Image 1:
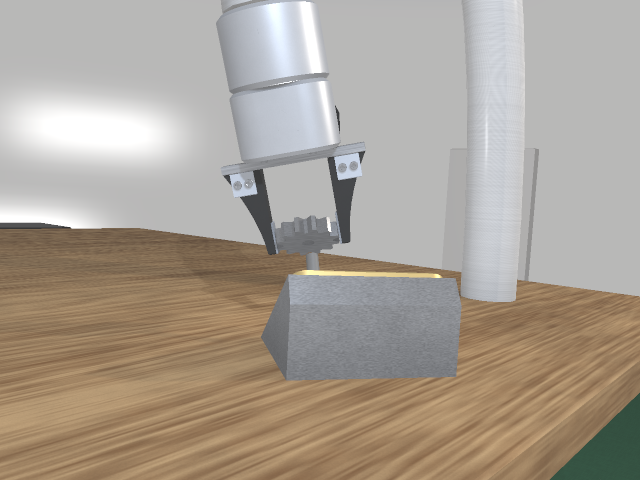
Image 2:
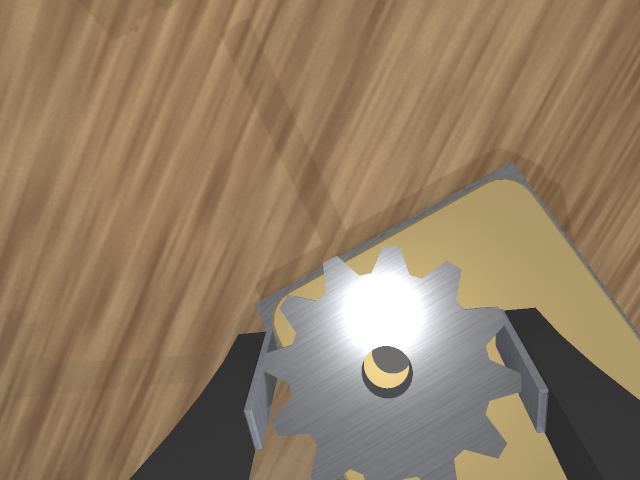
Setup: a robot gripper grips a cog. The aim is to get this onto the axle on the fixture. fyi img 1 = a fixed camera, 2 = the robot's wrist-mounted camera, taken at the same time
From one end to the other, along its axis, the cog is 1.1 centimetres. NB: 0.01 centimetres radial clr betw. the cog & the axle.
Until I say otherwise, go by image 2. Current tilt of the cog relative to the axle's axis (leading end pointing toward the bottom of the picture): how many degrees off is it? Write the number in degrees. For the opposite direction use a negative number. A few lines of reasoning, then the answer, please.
Leading end at (386, 364)
10 mm back along its center line: (386, 371)
If it were straight, that would be at (386, 366)
The difference has a component of 4.7 px toward the bottom of the picture
At about 5.7 px/mm, that's 4.7 / 5.7 = 0.8 mm
Its tail end leans asin(0.8 / 10) = 5° that way, so its leading end points toward the top of the picture
Final answer: -5
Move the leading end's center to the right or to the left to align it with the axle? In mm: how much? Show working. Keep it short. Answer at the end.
Leading end at (386, 364), axle at (391, 353)
Gap along the axis ≈ 9.2 mm
Pushed straight on, it lands at (386, 363)
Its miss has a component of 6.1 px to the left
Scale that way ≈ 4.51 px/mm
Offset = 6.1 / 4.51 = 1.4 mm
Final answer: 1.4 mm right
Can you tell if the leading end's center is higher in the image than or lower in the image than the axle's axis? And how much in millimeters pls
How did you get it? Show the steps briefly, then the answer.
Leading end at (386, 364), axle at (391, 353)
Gap along the axis ≈ 9.2 mm
Pushed straight on, it lands at (386, 363)
Its miss has a component of 10.8 px toward the bottom of the picture
Scale that way ≈ 4.61 px/mm
Offset = 10.8 / 4.61 = 2.3 mm
Final answer: 2.3 mm lower
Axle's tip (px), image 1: (311, 255)
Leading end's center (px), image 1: (308, 243)
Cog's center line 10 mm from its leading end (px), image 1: (306, 230)
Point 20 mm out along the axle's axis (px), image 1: (309, 231)
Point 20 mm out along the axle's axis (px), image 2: (393, 353)
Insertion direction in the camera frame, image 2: [0.14, 0.24, 0.96]
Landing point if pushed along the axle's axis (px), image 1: (309, 254)
